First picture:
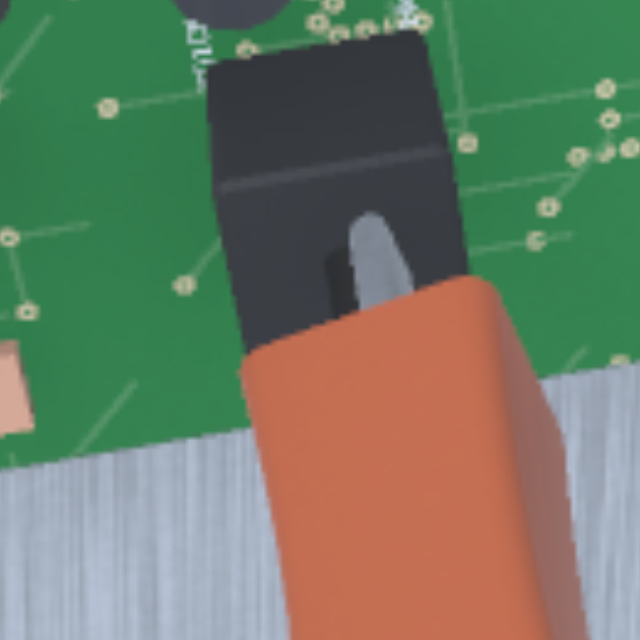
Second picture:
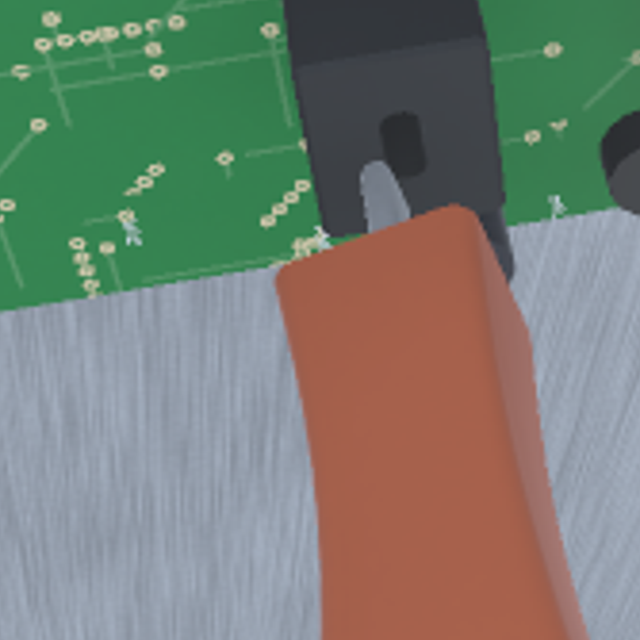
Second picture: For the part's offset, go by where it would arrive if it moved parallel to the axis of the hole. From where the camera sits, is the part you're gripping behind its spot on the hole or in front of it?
Behind
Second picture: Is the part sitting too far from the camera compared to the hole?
Yes
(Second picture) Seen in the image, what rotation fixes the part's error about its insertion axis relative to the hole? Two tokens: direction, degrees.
clockwise 13
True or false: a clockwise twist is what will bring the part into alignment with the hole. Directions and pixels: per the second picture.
True
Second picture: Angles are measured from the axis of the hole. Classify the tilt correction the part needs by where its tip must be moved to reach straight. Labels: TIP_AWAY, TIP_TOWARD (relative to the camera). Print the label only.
TIP_TOWARD
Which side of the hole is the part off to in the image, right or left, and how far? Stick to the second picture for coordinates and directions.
Left, 1.7 mm
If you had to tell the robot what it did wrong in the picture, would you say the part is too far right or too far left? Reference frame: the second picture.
I'd say it's too far left.
